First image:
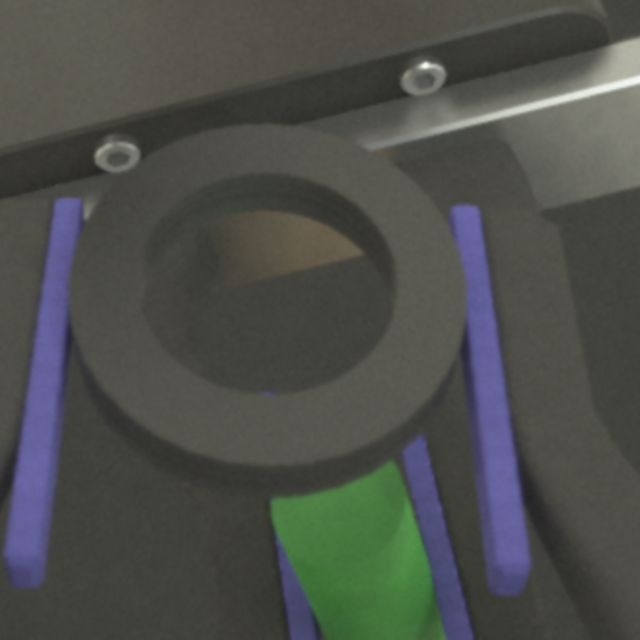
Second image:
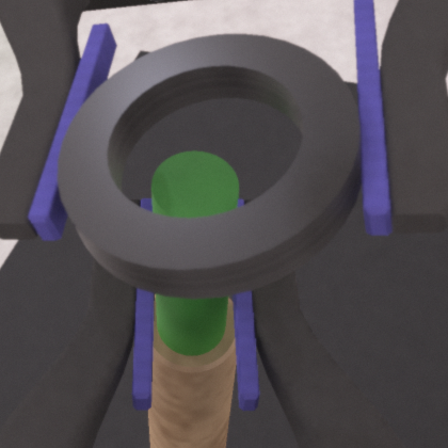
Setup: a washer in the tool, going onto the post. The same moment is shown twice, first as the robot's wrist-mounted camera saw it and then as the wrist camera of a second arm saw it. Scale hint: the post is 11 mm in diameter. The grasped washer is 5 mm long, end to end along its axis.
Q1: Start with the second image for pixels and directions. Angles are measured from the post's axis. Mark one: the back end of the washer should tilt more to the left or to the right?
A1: right
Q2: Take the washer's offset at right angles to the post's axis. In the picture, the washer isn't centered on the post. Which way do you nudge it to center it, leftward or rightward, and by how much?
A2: Leftward, 2 mm
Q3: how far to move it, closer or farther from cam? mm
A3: farther, 9 mm
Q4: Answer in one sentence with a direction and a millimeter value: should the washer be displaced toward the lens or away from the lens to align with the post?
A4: It should be displaced 9 mm away from the lens.
